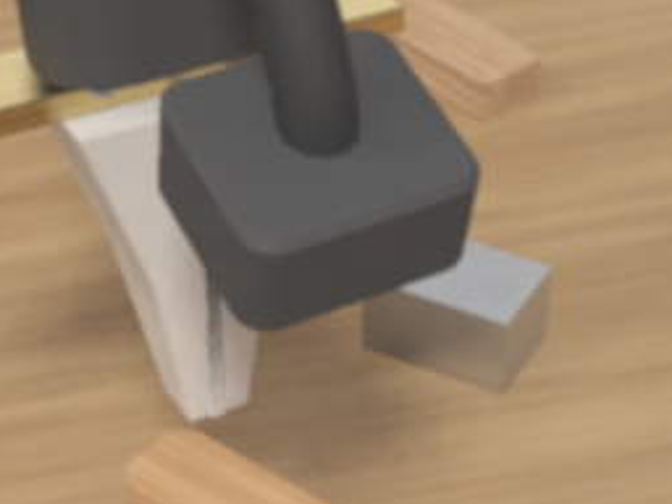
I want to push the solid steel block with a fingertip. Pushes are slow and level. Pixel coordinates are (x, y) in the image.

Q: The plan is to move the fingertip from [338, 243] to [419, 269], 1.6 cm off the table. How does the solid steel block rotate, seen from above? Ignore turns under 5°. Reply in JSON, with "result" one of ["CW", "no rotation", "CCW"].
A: {"result": "CW"}
